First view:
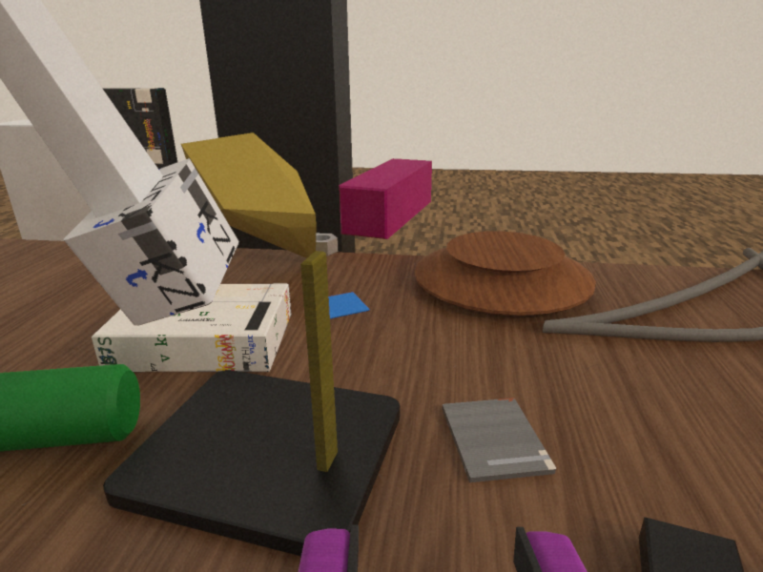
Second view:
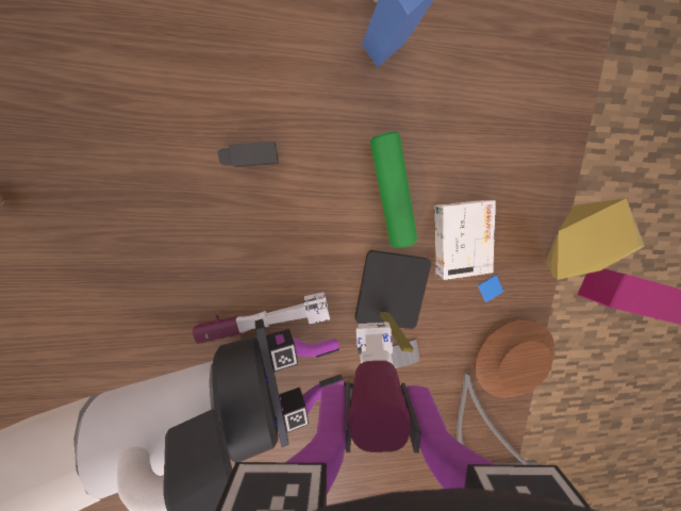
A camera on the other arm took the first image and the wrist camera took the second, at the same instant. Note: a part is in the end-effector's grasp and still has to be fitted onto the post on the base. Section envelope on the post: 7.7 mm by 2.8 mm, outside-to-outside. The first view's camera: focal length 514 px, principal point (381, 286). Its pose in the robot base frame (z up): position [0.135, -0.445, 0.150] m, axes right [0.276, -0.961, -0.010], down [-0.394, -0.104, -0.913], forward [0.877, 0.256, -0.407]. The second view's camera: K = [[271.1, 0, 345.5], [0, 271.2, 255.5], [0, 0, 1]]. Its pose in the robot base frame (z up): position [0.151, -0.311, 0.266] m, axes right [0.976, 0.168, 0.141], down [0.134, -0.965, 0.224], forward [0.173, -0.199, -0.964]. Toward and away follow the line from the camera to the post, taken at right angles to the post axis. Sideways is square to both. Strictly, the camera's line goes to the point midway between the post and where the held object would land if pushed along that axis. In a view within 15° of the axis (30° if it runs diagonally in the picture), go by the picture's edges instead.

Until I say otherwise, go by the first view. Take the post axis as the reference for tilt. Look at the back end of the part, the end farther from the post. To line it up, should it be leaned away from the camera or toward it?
Away

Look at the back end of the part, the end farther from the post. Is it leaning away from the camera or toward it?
Toward it

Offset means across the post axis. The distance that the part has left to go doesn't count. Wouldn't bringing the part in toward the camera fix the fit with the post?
No

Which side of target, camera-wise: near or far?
Near.

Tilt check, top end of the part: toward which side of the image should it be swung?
Right

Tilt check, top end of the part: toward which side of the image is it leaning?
Left

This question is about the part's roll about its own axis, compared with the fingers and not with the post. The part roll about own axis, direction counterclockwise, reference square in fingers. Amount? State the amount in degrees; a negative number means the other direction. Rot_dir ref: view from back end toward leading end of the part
5

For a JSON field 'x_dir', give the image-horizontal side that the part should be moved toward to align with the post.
right

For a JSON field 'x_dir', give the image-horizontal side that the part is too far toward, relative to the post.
left

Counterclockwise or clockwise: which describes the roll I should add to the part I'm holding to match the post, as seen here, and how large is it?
Clockwise, 14°.

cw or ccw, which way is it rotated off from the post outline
ccw

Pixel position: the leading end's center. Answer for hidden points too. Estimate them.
(190, 281)

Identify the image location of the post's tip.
(313, 256)

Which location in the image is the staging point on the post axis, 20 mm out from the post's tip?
(307, 164)

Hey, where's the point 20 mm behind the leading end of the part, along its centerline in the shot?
(121, 181)

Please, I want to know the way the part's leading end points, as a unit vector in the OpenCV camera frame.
[0.33, 0.77, 0.55]

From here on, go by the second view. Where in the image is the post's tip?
(408, 350)

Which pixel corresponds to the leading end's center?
(373, 334)

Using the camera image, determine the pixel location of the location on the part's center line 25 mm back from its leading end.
(374, 344)

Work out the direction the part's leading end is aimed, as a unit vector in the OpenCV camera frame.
[0.09, 0.08, 0.99]

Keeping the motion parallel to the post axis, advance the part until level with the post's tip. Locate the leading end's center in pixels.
(372, 331)

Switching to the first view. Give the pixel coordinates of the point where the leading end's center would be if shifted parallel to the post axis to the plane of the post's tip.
(194, 302)

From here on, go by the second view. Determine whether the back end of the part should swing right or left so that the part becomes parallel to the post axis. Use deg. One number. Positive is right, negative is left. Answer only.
3

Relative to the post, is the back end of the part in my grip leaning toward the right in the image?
No
